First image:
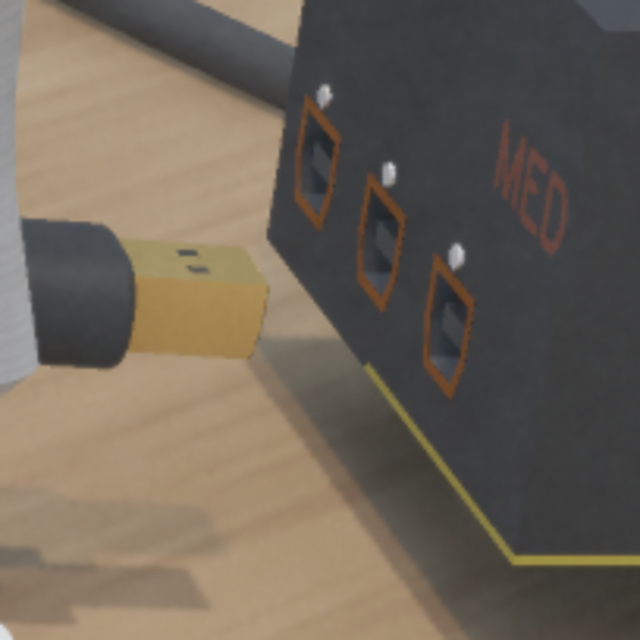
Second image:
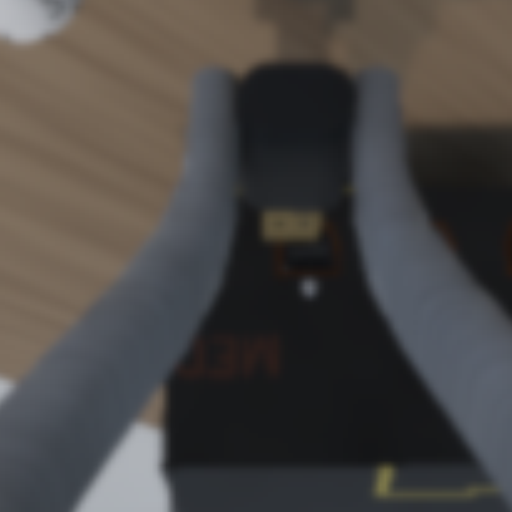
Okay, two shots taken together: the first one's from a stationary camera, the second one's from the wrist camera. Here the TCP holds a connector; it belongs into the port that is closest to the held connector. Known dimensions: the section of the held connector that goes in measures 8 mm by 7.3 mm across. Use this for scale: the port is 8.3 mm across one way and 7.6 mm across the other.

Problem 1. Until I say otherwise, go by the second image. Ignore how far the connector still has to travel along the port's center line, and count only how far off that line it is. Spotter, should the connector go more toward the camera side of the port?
No
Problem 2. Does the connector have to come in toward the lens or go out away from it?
out
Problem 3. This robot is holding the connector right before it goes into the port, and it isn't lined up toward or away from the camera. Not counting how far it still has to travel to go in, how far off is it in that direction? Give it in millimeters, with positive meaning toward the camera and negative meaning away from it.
+2.9 mm
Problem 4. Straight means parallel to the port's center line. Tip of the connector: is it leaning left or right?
Left.
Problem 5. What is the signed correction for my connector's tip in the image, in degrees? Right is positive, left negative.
2°
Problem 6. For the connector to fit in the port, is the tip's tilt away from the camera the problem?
Yes
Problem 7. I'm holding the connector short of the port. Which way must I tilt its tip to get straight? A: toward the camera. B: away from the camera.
A
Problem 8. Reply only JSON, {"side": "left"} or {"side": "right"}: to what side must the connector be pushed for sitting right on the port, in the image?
{"side": "right"}
